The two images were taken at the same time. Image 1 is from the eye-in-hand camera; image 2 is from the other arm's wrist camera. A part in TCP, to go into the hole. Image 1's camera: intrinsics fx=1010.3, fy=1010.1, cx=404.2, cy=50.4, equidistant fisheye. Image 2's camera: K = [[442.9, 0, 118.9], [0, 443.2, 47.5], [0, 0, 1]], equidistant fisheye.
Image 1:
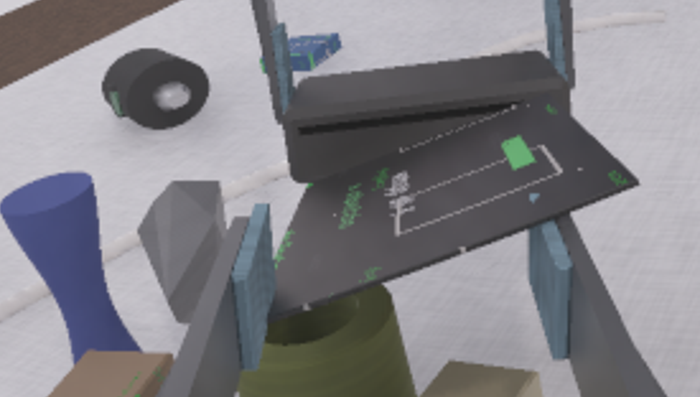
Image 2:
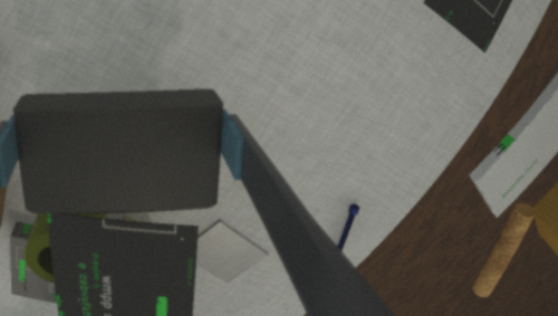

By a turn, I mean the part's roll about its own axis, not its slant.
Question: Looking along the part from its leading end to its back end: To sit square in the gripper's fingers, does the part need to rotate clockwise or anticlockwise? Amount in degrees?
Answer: 19 deg anticlockwise

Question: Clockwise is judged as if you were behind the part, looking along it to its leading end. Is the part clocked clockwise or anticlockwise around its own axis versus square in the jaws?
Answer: Anticlockwise

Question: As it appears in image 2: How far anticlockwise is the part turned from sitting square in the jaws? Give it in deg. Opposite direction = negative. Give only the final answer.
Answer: -19

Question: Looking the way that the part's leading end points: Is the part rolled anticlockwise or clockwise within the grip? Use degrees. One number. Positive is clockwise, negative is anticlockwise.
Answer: -19
